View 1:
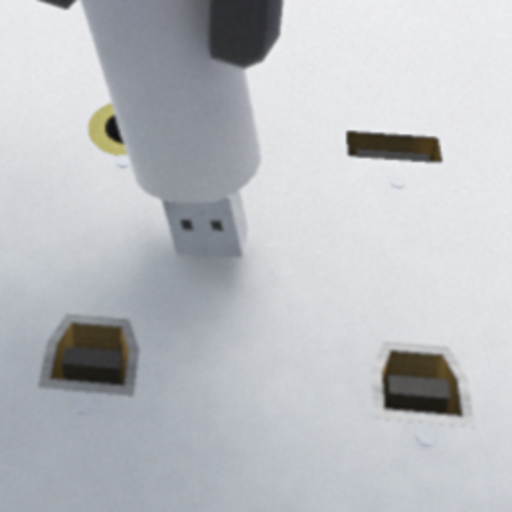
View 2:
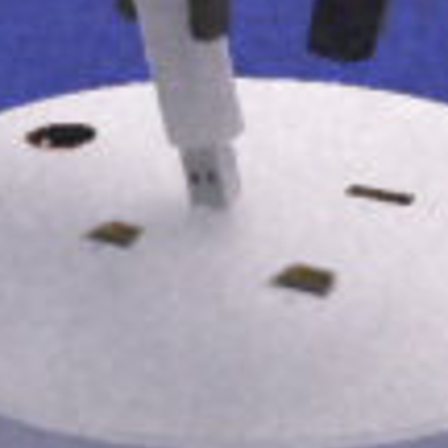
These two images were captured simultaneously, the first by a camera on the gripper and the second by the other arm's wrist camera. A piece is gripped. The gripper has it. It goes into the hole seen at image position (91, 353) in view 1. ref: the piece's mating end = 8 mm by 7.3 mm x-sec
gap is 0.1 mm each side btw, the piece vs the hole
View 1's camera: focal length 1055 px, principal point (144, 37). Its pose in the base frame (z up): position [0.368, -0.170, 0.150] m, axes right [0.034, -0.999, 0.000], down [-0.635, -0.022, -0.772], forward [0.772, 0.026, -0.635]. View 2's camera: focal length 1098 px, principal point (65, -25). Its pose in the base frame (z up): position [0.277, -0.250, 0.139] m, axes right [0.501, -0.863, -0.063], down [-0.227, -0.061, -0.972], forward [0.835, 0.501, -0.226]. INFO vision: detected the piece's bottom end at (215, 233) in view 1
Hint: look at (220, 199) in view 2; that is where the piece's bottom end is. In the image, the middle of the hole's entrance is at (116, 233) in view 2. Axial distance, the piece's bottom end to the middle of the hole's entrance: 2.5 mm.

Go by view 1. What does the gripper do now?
Swing the piece's rear end 12° right, pivoting on its leading end. Turn it 7° counterclockwise, as seen from its rear end. Move the piece 0.014 m left and 0.015 m toward the camera. Then push it straight in.
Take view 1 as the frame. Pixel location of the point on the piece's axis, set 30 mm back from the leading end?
(166, 41)
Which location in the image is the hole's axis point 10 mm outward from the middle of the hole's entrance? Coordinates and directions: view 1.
(88, 297)
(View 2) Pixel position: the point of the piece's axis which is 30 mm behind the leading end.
(185, 44)
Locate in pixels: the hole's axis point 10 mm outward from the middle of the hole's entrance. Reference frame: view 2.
(113, 182)
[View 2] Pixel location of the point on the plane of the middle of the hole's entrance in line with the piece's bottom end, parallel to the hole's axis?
(221, 211)
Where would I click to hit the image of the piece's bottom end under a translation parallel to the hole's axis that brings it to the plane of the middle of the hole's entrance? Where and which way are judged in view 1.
(214, 246)
